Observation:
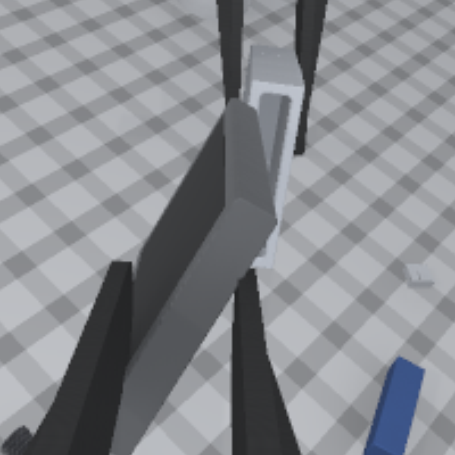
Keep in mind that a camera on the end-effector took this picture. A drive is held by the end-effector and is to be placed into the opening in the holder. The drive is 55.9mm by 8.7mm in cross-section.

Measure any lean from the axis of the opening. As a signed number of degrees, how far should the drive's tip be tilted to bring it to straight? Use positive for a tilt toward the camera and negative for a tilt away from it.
+7°
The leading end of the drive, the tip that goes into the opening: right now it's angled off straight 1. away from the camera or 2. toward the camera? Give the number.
1
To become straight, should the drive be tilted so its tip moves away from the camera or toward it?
It should be tilted so its tip moves toward the camera.
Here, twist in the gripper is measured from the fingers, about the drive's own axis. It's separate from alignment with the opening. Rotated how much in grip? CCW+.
-27°
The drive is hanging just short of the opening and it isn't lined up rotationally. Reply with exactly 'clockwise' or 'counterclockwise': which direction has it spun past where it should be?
clockwise
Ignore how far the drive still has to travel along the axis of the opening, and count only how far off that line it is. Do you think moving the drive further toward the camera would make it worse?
Yes
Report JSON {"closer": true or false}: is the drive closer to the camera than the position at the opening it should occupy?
{"closer": true}
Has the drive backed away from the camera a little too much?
No
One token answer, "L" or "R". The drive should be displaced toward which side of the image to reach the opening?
R
